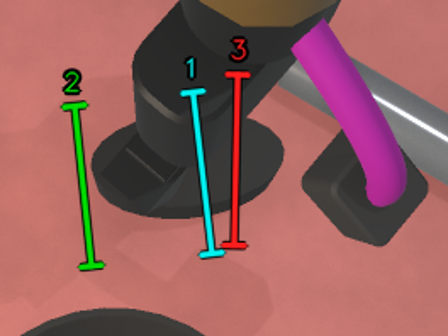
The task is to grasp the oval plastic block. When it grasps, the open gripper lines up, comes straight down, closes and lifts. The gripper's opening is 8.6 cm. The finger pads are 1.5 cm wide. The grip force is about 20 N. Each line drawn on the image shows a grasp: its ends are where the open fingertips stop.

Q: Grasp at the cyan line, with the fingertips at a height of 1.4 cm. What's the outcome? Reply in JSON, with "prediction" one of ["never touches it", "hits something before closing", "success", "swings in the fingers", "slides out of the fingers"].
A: {"prediction": "success"}
